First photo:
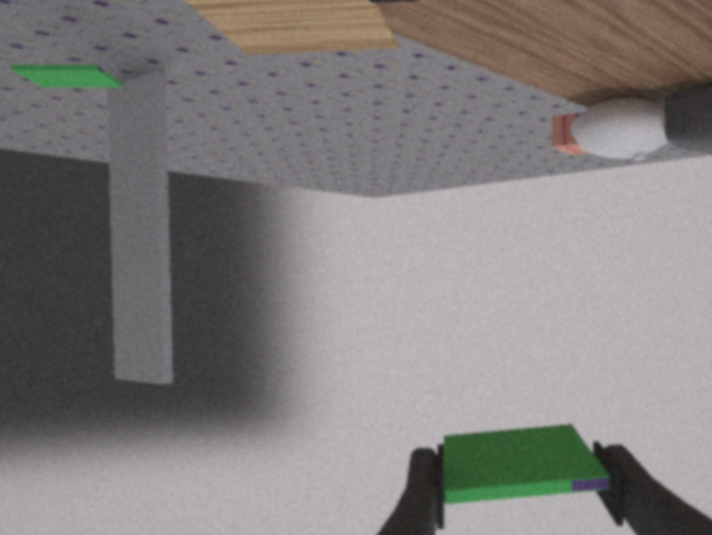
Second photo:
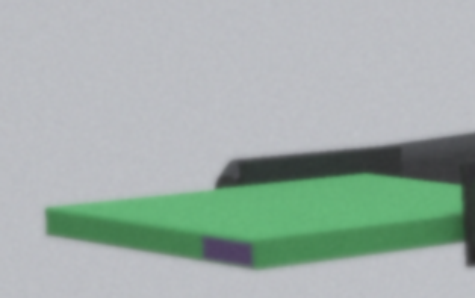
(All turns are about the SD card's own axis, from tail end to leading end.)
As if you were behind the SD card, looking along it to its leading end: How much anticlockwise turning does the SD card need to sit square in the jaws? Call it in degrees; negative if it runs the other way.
-4

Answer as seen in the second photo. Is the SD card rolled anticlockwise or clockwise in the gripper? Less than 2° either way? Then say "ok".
Clockwise
